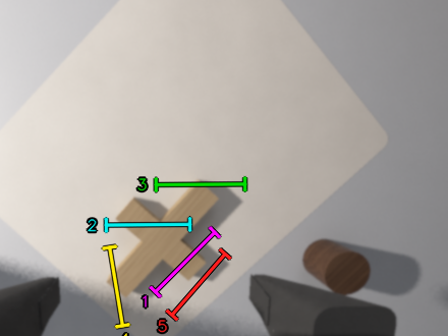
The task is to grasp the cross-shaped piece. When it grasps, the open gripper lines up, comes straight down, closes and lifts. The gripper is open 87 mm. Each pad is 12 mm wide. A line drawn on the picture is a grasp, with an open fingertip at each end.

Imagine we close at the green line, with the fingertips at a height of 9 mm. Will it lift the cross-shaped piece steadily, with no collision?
No
